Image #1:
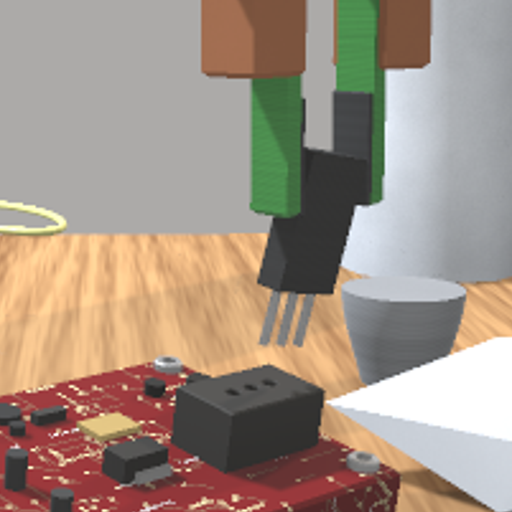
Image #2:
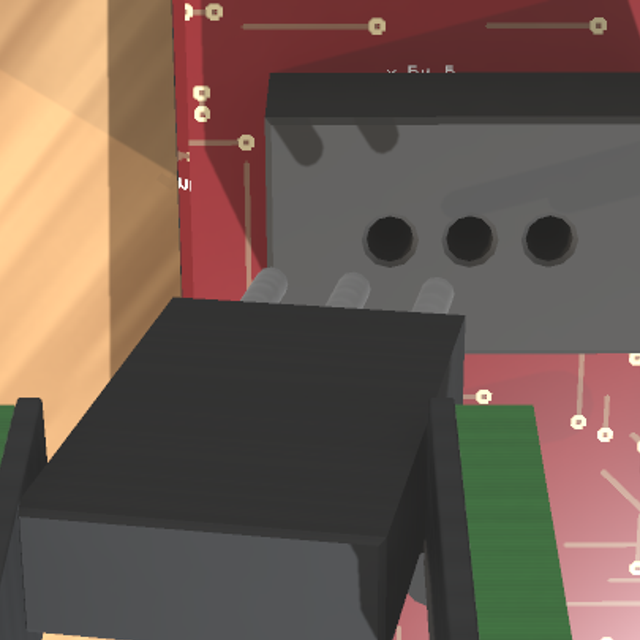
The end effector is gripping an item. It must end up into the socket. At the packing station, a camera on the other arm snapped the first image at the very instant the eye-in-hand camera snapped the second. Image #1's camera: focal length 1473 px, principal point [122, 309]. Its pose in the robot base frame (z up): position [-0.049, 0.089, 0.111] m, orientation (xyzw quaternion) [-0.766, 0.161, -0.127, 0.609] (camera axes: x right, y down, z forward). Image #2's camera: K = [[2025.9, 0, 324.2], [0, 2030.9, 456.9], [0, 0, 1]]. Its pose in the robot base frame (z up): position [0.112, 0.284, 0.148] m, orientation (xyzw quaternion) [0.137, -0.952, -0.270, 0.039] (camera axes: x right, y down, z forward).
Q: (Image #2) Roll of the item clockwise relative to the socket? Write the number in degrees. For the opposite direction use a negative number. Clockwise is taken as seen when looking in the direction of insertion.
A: 0

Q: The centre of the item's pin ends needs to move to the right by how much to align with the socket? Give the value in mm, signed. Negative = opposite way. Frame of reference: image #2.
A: 7

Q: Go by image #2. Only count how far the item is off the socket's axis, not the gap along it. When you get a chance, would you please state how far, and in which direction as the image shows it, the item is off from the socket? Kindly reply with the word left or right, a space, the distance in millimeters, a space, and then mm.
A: left 7 mm
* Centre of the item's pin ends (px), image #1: [280, 345]
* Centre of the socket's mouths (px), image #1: [251, 387]
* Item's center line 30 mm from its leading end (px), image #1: [318, 199]
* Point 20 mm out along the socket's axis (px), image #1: [264, 291]
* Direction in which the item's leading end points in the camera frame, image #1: [-0.22, 0.95, 0.20]
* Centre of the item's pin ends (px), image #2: [353, 287]
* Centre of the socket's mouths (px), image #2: [469, 240]
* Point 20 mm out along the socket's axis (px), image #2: [494, 351]
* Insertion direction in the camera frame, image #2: [0.00, -0.40, 0.92]
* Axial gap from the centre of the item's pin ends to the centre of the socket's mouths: 7 mm
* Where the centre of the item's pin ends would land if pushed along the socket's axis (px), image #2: [352, 250]
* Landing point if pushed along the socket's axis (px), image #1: [276, 379]
